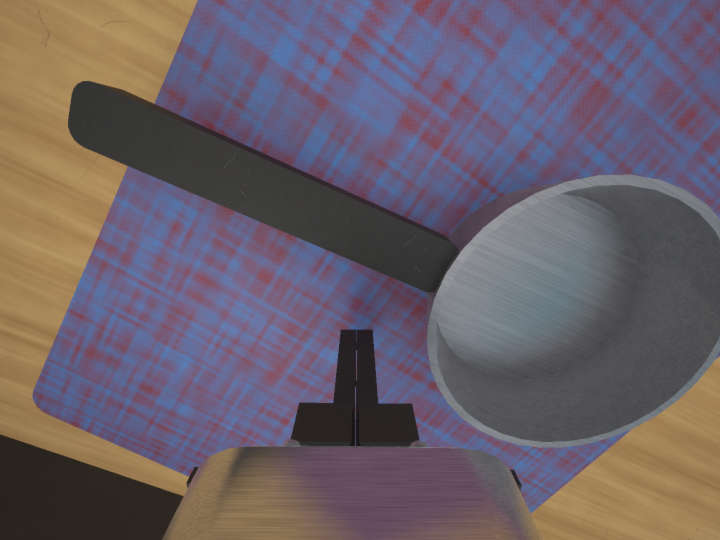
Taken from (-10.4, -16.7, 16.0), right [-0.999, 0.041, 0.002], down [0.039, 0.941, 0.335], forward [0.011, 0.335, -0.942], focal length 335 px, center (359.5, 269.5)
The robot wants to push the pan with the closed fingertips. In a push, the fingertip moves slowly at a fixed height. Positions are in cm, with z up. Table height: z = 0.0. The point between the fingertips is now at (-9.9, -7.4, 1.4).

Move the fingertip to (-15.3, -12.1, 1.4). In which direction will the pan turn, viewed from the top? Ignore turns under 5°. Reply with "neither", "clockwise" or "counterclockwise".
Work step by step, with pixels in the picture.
The push goes from (356, 346) to (469, 253).
In the picture, it goes mostly right.
The center of mass is at (522, 294).
The push's line passes above the center of mass.
Pushing right, above the center of mass, turns it clockwise.
Answer: clockwise
